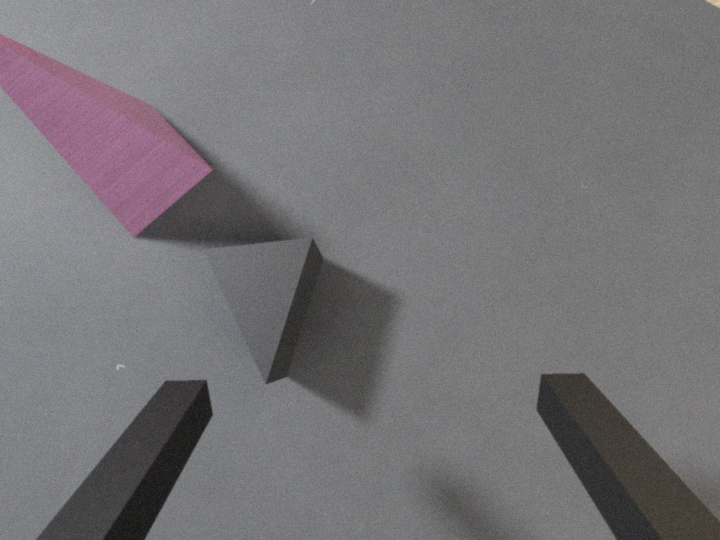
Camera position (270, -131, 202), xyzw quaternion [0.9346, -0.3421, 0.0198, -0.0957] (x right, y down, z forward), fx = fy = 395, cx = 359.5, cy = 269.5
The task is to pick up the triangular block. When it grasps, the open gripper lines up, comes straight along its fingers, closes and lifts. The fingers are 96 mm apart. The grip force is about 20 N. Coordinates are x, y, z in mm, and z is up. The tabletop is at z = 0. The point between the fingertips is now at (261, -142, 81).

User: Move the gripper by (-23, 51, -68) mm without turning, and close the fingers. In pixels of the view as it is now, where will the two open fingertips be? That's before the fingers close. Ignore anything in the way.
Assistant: (167, 326) and (367, 322)

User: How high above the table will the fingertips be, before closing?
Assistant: 14 mm

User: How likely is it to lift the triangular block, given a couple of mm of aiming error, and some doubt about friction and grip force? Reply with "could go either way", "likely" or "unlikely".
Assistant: likely

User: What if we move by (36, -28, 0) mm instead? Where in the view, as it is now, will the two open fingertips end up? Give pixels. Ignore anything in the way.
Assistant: (364, 390) and (698, 384)

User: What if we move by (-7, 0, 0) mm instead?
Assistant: (190, 413) and (520, 408)
